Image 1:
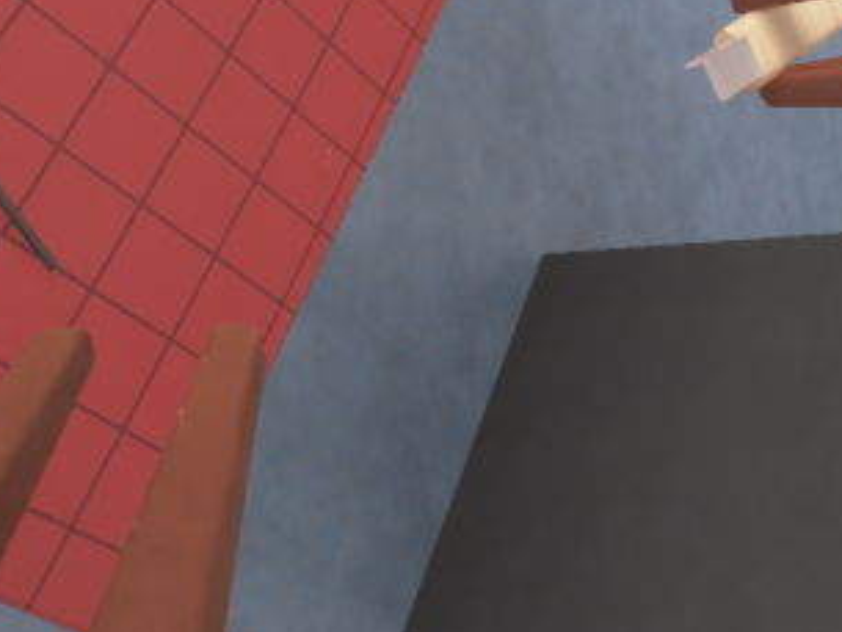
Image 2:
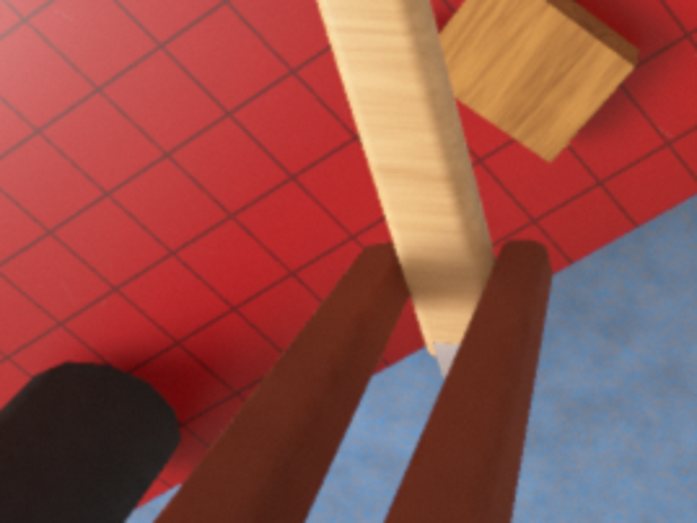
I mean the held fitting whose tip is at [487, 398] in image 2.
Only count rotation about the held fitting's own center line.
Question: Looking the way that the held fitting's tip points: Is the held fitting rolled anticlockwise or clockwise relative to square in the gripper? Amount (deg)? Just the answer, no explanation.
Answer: 8° clockwise
